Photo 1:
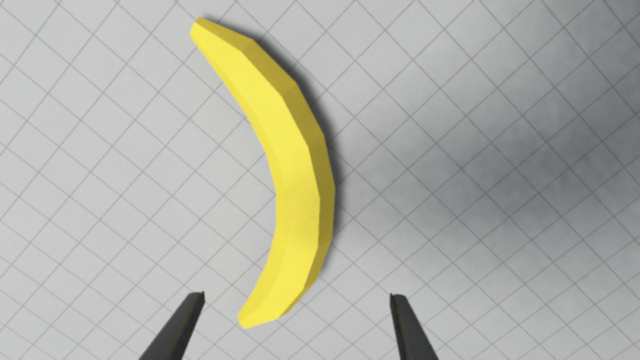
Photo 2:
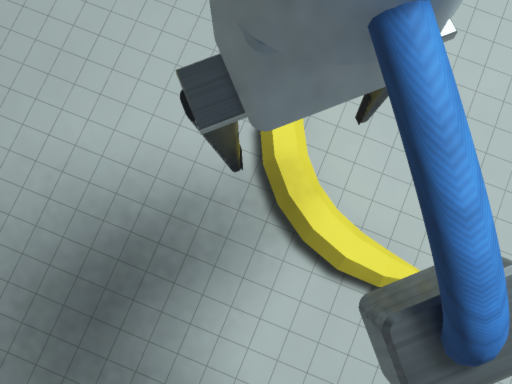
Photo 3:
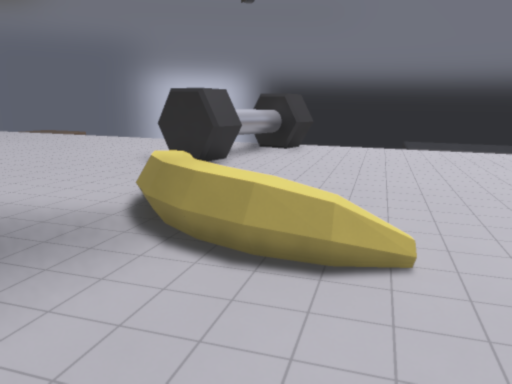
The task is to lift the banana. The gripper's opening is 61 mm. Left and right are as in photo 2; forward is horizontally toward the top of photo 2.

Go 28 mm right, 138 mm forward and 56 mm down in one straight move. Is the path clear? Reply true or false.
true
